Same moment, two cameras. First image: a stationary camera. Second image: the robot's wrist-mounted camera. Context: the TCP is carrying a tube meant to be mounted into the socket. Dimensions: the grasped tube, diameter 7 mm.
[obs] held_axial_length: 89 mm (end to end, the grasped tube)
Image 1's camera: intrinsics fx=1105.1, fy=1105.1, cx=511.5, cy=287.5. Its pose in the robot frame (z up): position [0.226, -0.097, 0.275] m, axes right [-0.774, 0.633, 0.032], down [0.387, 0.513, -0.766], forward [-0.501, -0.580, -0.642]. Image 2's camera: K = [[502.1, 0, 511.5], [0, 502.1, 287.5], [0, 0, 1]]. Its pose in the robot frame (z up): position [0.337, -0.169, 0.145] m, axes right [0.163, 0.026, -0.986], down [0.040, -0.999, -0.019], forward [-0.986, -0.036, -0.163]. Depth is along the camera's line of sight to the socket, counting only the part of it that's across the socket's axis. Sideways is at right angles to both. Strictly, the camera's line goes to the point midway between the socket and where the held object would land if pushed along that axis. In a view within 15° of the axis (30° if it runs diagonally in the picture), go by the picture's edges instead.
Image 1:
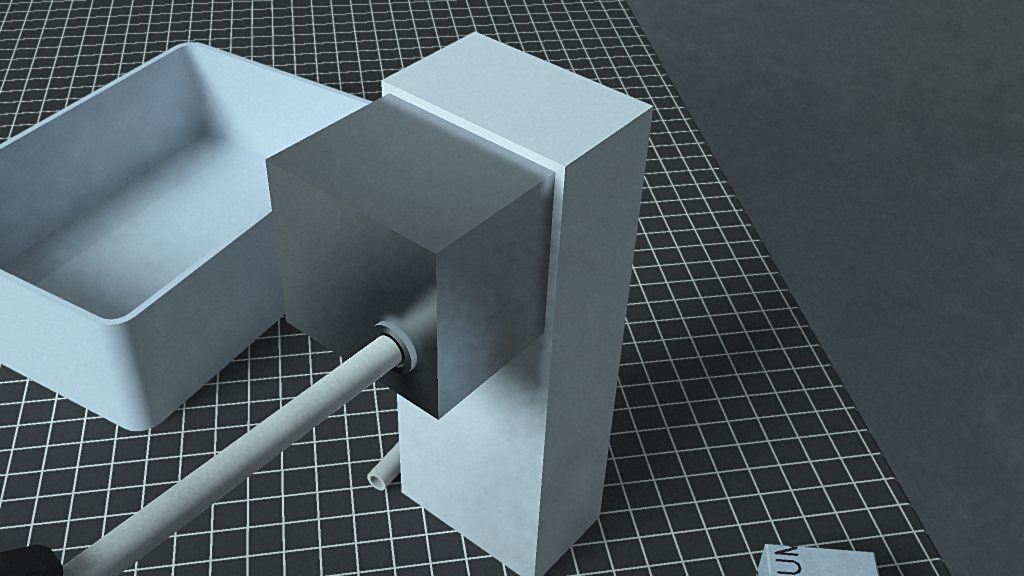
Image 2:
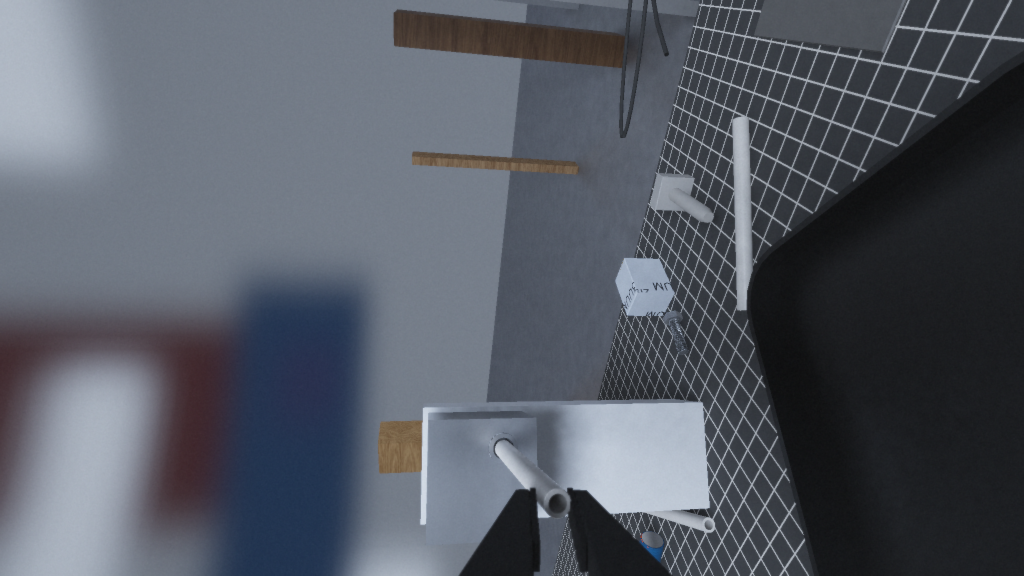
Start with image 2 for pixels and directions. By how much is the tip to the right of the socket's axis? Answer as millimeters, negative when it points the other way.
0
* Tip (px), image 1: [389, 349]
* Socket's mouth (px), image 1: [390, 349]
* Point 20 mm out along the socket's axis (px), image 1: [321, 400]
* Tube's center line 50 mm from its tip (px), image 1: [200, 489]
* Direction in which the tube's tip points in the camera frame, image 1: [0.63, -0.48, 0.61]
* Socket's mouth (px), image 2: [503, 448]
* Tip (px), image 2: [503, 448]
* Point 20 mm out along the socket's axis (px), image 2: [511, 456]
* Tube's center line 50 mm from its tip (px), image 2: [526, 472]
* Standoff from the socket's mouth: 0 mm
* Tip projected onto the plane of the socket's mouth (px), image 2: [503, 448]
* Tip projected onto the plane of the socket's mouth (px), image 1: [390, 349]
